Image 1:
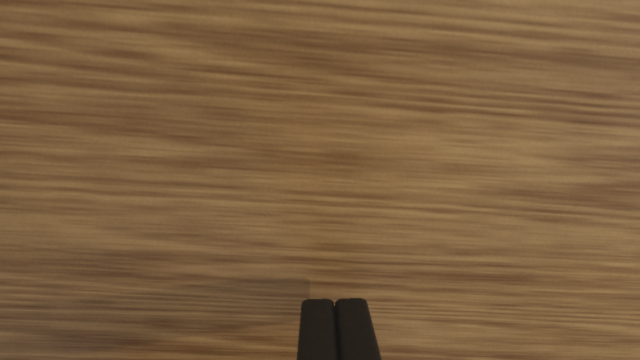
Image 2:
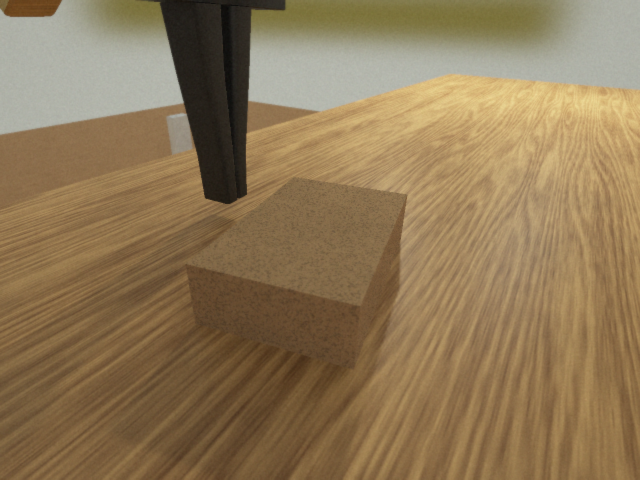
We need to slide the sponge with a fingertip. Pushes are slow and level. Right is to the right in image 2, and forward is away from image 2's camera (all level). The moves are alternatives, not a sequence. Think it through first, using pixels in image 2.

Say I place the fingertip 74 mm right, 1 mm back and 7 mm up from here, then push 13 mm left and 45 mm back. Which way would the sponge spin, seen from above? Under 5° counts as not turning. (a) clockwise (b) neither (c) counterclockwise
Center of mass: [316, 249]
Path: [348, 189] to [328, 221]
The line of the push goes through the center of mass.
That leaves almost no lever to turn it.
Answer: b

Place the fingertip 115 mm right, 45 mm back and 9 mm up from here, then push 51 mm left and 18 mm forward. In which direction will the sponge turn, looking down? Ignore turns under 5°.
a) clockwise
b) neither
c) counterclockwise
Center of mass: [316, 249]
Path: [436, 221] to [333, 203]
Looking along the push, its line passes 40 mm right of the center of mass.
Pushing on the right turns it counterclockwise.
Answer: c
